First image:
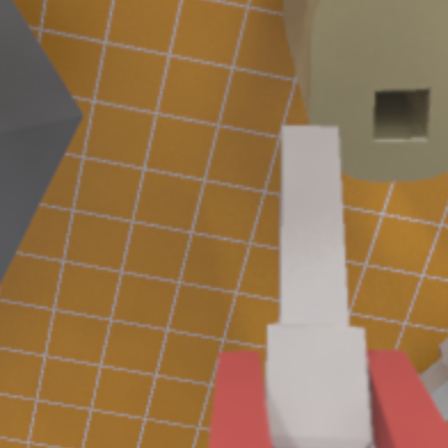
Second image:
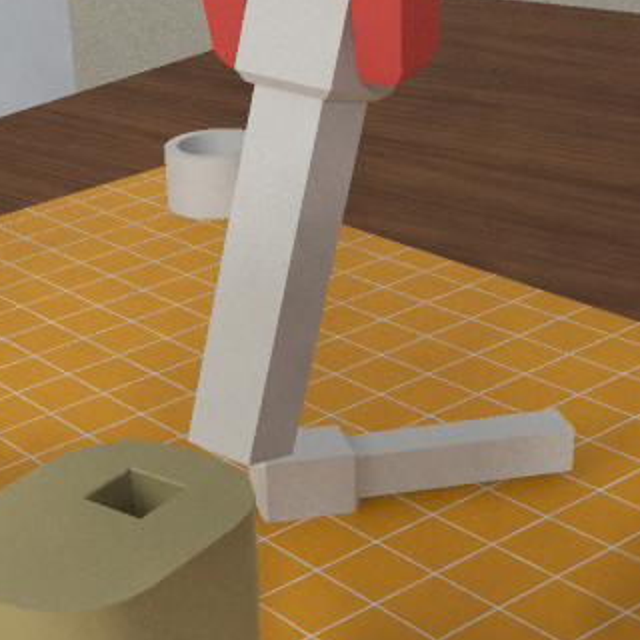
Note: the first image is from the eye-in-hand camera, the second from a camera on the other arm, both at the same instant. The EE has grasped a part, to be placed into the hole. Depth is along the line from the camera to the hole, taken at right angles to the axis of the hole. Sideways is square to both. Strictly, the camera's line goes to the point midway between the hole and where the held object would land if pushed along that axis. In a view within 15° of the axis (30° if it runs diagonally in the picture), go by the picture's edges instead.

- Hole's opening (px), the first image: (401, 115)
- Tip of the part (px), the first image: (308, 146)
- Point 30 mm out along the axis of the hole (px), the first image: (443, 209)
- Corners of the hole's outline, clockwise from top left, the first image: (375, 91), (429, 89), (426, 139), (373, 140)
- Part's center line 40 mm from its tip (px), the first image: (313, 368)
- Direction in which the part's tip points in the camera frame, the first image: [0.08, -0.66, 0.75]
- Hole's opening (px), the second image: (135, 492)
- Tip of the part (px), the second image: (240, 447)
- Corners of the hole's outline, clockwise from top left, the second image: (84, 497), (130, 467), (186, 486), (140, 517)
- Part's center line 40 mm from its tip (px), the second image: (317, 63)
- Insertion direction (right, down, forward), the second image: [0.10, 0.89, 0.44]
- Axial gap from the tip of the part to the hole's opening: 10.1 mm
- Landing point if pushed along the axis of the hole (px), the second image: (243, 529)
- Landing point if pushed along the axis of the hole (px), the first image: (302, 118)
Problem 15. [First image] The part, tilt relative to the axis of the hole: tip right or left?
Right
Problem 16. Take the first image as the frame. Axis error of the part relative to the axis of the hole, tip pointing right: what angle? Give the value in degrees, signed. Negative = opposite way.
9
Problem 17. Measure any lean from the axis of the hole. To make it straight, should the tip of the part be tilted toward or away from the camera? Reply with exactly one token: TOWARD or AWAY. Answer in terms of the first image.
AWAY
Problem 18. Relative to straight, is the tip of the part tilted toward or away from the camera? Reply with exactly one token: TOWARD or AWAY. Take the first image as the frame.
TOWARD
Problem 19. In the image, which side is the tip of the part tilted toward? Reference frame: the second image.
Left
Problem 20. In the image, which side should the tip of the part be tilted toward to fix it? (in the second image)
Right
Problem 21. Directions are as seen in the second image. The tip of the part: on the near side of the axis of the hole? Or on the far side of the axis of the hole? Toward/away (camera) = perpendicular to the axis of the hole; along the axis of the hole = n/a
Near side
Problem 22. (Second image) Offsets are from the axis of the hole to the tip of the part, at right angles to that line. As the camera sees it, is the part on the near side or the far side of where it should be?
the near side
